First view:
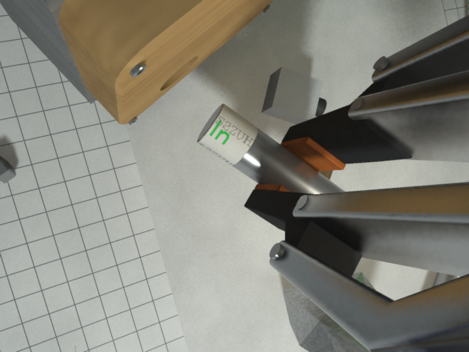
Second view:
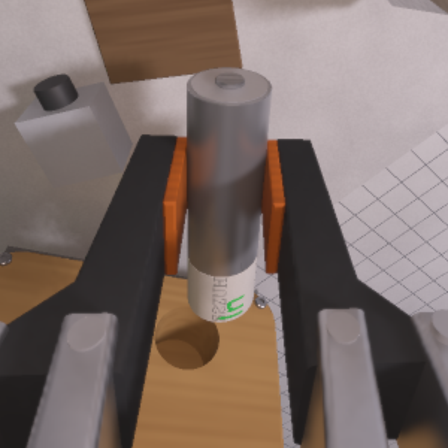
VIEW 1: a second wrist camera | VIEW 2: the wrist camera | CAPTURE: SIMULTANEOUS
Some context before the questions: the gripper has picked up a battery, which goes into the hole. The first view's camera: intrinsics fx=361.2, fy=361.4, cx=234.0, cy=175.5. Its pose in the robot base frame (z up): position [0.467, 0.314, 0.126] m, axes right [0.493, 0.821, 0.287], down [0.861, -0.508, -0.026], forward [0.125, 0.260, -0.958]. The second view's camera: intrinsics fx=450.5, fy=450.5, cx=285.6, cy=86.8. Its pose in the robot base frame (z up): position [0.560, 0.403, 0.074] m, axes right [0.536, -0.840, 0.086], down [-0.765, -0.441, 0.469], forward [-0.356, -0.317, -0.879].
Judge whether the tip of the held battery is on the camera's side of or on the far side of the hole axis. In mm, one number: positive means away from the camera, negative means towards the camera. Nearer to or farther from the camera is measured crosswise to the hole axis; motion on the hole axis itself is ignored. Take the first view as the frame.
-2
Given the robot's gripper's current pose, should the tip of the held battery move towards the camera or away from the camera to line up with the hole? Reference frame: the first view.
away
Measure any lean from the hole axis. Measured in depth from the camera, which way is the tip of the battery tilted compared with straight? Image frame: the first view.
Toward the camera
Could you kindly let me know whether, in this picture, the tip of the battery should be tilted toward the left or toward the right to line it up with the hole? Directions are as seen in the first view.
The tip should be tilted toward the right.
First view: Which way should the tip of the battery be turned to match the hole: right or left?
Right
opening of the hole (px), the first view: (179, 73)
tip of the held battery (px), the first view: (209, 122)
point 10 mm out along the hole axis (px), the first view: (196, 94)
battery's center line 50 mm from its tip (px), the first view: (306, 190)
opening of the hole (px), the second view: (187, 336)
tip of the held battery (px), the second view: (221, 293)
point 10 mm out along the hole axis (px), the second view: (196, 315)
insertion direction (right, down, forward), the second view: [-0.35, 0.84, 0.41]
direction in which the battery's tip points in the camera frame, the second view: [-0.09, 0.89, 0.44]
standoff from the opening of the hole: 21 mm
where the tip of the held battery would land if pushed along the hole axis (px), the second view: (200, 340)
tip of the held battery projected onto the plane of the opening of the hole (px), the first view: (172, 79)
